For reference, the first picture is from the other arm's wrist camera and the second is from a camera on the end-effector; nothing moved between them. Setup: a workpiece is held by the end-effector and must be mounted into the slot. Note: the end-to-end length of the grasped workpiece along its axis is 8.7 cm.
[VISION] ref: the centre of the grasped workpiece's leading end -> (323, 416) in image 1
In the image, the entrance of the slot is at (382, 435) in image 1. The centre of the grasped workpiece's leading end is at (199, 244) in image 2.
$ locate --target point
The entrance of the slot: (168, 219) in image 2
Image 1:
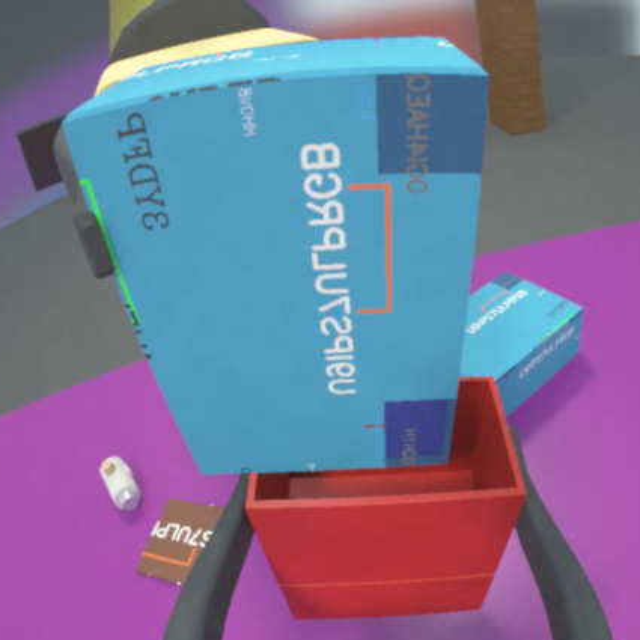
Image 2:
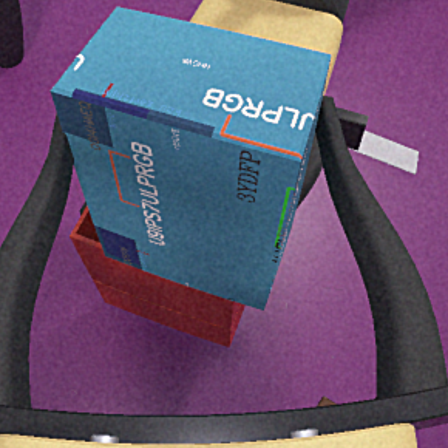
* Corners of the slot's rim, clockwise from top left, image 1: (268, 389), (488, 379), (517, 487), (253, 500)
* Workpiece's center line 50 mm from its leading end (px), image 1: (298, 247)
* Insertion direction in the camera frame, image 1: [0.01, 0.69, 0.72]
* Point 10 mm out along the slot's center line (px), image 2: (166, 206)
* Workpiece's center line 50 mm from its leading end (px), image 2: (197, 164)
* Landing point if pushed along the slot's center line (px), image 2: (199, 245)
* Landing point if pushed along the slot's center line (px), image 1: (323, 419)
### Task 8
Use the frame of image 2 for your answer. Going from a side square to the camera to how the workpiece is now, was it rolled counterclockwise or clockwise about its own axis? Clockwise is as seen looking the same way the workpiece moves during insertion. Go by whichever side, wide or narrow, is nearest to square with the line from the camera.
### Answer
Clockwise
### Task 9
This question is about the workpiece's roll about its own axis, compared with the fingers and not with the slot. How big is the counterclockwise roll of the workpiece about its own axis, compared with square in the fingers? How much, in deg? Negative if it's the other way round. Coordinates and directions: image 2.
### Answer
-22
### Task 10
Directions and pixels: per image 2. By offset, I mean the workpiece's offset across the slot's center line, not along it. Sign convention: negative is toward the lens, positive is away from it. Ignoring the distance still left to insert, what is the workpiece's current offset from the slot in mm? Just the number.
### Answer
-12
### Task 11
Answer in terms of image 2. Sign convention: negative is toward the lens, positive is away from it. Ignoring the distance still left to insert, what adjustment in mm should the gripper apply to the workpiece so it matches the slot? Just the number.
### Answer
12
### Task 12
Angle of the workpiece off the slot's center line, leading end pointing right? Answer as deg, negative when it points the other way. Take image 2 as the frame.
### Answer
-1
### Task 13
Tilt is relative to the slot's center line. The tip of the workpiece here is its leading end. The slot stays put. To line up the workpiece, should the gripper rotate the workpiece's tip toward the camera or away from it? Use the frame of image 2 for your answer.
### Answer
Rotate the tip 2° away from the camera.
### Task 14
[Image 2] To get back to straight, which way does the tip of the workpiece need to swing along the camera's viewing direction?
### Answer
Away from the camera
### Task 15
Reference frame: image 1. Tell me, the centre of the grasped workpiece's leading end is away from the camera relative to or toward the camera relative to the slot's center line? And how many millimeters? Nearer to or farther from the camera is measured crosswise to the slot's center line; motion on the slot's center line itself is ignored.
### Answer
Away, 7 mm
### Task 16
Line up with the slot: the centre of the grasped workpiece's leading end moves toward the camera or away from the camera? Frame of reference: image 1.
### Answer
Toward
